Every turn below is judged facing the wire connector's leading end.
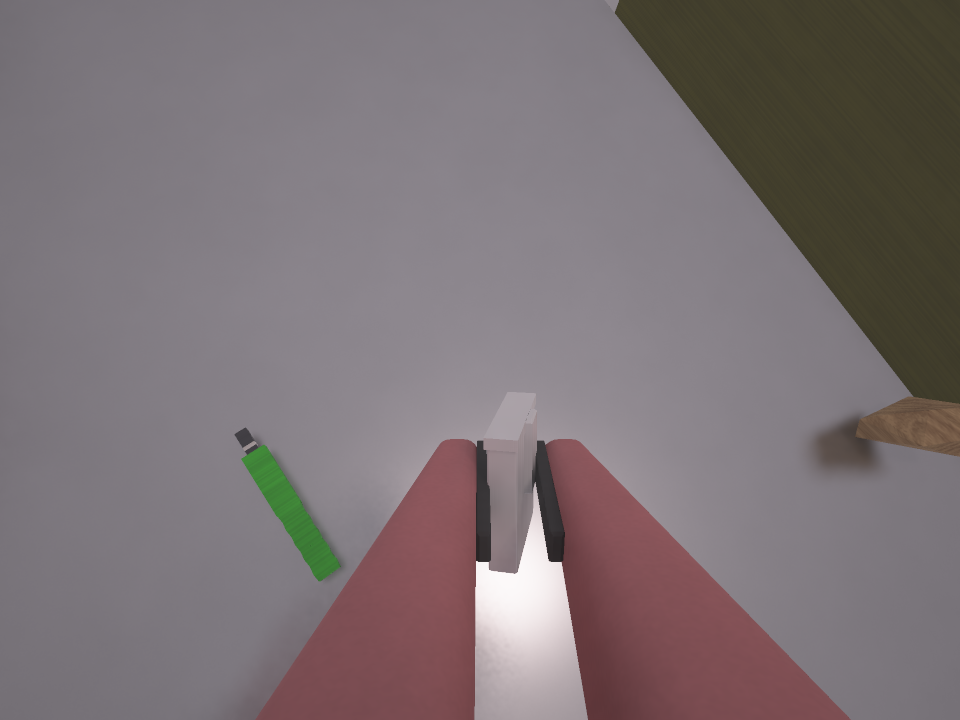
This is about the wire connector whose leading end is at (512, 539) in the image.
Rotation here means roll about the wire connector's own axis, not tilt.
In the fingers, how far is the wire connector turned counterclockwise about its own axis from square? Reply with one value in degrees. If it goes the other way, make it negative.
13

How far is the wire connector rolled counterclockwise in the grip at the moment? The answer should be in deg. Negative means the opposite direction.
13
